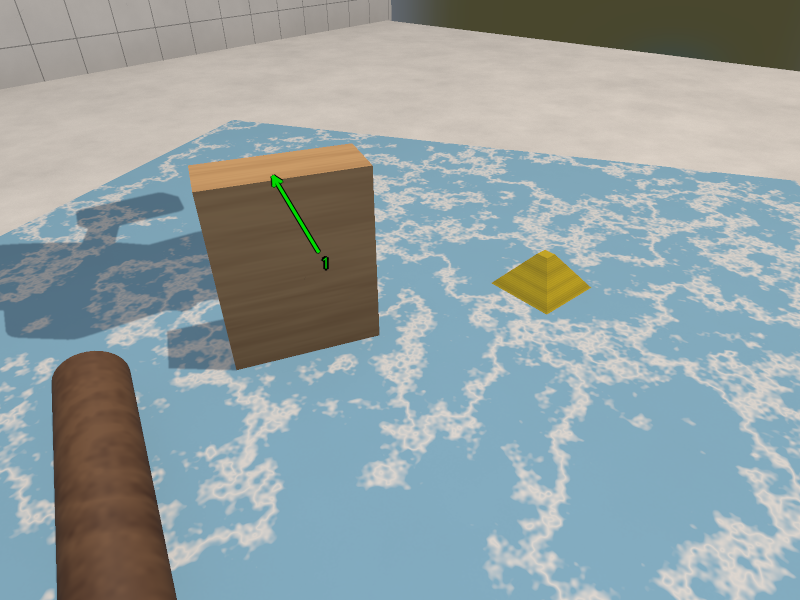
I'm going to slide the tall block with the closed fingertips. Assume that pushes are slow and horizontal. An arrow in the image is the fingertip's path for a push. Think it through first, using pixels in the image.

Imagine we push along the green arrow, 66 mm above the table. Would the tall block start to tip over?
Center of mass: (293, 258)
Path: (318, 251) to (273, 176)
The push is 66 mm up, and the edge of the base is 12 mm past the center of mass.
Tipping takes table friction over about 0.2, and most tables have more.
Answer: Yes.
